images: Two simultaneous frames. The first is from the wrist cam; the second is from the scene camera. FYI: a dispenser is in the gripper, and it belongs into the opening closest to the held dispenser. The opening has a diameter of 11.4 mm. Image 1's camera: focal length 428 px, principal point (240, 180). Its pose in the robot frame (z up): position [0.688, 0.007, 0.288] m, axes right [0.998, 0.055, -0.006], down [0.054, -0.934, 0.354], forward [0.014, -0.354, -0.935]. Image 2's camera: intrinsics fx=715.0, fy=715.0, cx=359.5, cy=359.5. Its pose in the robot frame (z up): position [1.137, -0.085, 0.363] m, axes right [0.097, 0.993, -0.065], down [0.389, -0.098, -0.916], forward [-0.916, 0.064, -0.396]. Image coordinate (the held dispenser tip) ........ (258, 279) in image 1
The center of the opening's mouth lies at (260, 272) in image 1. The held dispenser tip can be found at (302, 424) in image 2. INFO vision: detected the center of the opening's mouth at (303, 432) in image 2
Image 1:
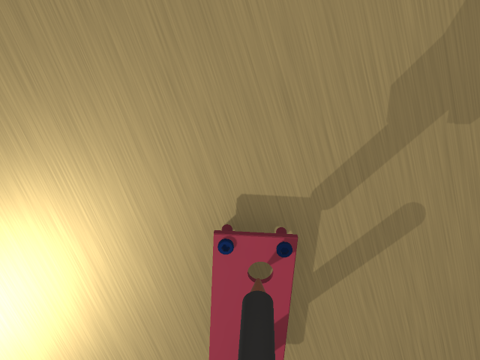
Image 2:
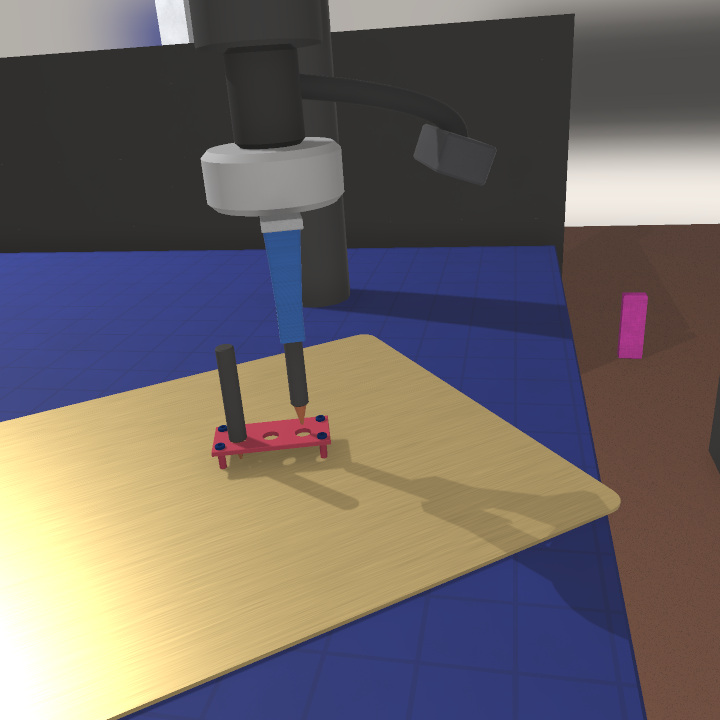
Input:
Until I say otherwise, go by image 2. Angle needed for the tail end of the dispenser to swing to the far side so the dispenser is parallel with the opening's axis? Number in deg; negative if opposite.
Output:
-3
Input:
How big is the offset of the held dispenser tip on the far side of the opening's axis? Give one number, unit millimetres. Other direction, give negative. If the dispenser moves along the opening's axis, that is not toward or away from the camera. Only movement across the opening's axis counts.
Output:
1.2
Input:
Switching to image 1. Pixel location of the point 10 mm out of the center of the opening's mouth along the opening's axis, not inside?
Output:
(261, 286)
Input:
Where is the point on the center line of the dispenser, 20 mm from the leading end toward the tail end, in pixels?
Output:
(257, 309)
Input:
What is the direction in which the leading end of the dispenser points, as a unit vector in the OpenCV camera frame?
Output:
[0.05, -0.36, 0.93]
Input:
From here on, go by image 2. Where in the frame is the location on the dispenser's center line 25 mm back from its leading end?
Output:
(298, 390)
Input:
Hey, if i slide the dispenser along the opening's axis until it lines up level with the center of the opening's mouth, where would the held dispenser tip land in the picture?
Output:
(303, 431)
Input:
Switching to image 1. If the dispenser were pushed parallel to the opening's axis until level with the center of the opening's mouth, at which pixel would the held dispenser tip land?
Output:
(257, 272)
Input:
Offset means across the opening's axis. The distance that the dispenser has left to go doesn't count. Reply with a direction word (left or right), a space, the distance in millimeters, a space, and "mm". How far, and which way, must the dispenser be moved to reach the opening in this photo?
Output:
right 1.2 mm
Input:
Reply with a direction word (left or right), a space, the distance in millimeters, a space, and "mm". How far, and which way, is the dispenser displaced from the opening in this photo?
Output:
left 1.2 mm
